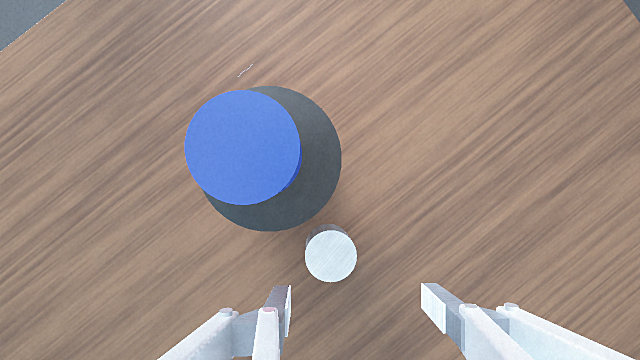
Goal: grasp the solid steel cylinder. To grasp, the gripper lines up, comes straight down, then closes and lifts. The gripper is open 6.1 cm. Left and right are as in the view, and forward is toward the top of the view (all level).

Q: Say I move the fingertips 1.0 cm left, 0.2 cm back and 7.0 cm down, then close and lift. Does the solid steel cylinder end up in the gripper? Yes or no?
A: No

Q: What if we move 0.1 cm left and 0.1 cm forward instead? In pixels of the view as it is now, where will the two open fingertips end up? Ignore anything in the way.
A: (289, 295) and (419, 293)

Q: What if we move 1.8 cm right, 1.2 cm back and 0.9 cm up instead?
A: (330, 332) and (466, 329)

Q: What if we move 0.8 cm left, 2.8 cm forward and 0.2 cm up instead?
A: (272, 238) and (404, 236)

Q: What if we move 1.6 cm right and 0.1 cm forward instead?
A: (324, 295) and (453, 292)

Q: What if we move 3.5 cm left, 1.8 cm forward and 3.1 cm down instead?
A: (230, 244) and (339, 243)

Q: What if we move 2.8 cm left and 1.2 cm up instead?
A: (224, 308) and (366, 305)

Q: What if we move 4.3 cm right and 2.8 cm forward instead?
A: (382, 236) and (510, 234)
